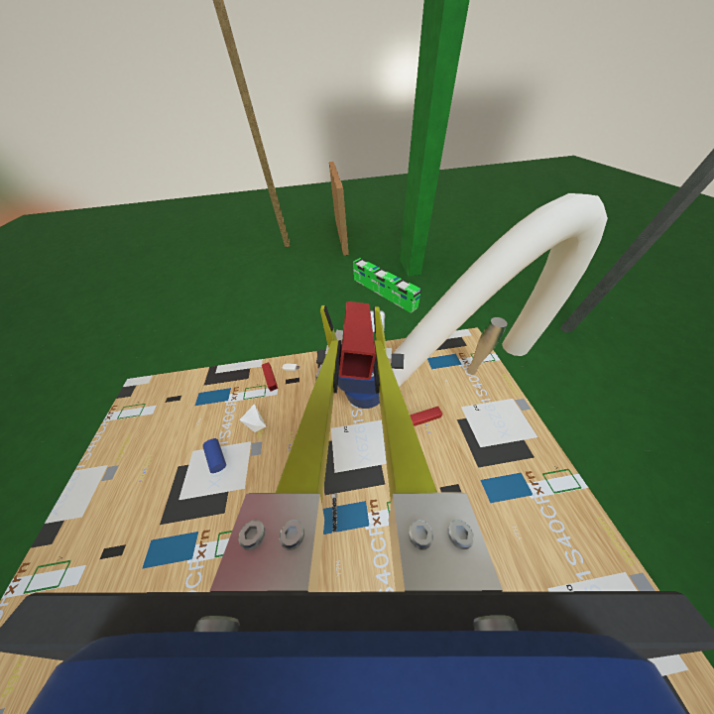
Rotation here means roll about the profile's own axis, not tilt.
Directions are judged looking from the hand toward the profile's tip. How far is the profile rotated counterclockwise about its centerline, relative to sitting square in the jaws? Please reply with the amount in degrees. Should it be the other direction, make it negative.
-7.6
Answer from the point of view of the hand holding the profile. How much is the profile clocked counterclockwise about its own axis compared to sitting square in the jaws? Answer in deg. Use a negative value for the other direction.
-7.6
